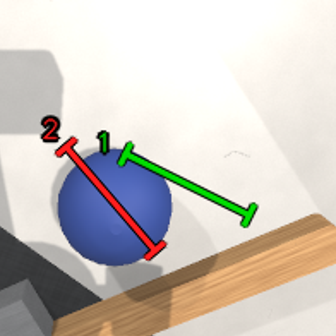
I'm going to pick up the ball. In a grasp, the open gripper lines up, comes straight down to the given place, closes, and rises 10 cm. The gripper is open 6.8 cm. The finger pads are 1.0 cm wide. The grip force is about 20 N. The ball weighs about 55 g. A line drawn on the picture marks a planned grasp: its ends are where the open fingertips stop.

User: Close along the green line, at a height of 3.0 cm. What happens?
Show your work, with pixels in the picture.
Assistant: Open fingertips: (125, 154) and (249, 215)
Way in: a finger hits the ball at (121, 170).
Answer: A finger hits the ball on the way in.
